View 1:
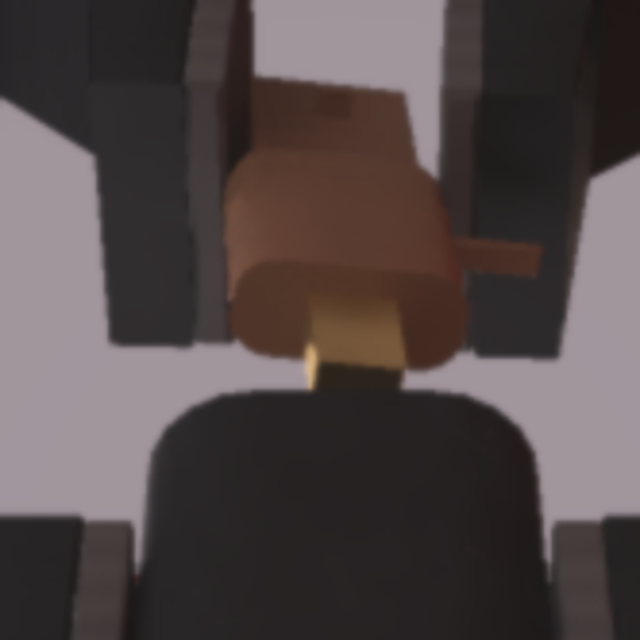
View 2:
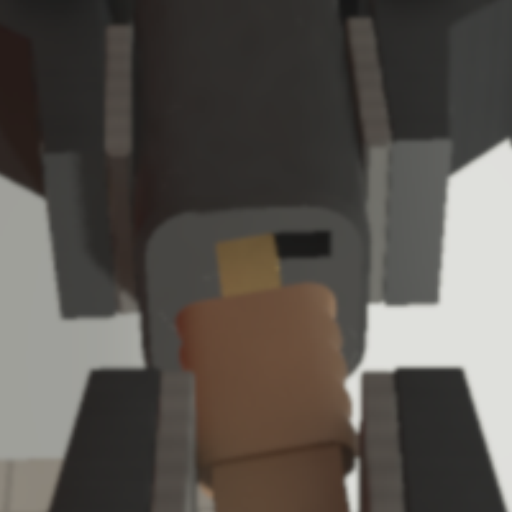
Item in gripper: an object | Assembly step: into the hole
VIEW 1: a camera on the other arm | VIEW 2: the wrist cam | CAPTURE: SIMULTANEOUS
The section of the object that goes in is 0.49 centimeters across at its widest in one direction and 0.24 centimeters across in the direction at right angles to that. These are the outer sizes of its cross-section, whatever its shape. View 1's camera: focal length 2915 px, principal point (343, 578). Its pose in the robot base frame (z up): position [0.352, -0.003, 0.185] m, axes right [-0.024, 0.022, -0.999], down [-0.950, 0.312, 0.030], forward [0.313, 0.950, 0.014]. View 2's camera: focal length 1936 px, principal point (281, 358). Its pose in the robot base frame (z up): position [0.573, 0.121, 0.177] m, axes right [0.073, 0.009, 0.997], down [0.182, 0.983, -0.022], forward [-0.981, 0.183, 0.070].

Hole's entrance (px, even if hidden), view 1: (267, 460)
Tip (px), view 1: (358, 383)
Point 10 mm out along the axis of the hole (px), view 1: (271, 353)
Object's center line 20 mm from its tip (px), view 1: (337, 222)
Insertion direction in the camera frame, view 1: [0.00, 0.63, -0.78]
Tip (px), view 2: (246, 247)
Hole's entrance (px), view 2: (299, 245)
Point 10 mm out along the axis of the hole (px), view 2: (307, 322)
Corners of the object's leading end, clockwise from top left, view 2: (215, 242), (272, 232), (276, 251), (219, 261)
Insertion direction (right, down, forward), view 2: [-0.06, -0.69, 0.72]
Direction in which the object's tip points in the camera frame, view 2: [-0.11, -0.76, 0.64]
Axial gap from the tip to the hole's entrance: 3.2 mm
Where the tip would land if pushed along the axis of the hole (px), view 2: (244, 223)
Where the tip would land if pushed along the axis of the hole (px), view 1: (358, 418)
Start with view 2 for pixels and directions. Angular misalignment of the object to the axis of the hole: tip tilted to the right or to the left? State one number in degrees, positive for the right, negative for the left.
-2.8
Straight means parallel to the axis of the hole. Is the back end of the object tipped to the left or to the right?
right
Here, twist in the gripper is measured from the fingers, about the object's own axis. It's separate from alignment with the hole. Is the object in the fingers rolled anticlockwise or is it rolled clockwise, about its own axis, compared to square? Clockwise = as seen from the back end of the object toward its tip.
Anticlockwise
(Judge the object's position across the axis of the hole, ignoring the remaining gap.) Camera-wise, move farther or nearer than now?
Farther
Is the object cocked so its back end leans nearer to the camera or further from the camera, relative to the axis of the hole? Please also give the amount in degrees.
Further, 6.8 degrees
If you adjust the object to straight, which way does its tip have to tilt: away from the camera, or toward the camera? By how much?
Away from the camera, 6.8 degrees
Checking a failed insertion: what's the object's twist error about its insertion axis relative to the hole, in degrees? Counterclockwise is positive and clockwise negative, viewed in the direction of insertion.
8.1°
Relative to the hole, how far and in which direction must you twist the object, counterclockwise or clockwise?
Twist it 8.1° clockwise.
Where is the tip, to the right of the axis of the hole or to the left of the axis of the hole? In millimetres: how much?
Left, 4.6 mm
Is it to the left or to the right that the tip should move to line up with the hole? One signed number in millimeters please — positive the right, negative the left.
4.6
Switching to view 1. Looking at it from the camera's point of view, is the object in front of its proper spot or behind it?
front
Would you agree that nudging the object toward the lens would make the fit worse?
Yes
